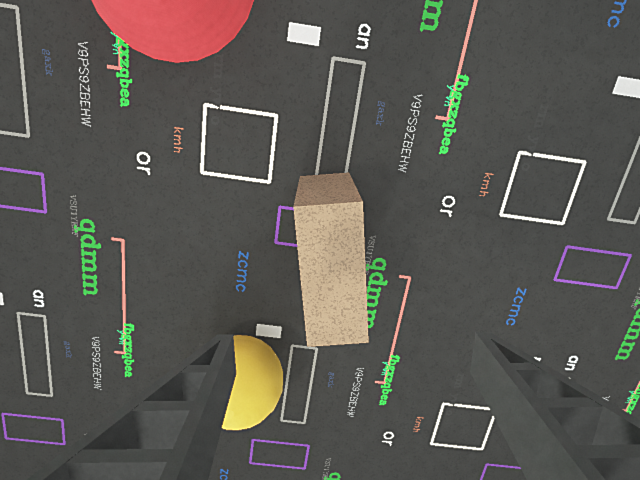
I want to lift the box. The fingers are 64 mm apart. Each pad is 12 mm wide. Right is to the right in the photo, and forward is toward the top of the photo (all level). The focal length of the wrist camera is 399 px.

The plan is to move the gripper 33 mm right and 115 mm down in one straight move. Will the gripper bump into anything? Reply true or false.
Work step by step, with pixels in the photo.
Path of the gripper's tip: (354, 353) to (396, 226)
Height above the table: 121 mm to 6 mm
After 58 mm, a finger hits the box at (301, 284).
Answer: true
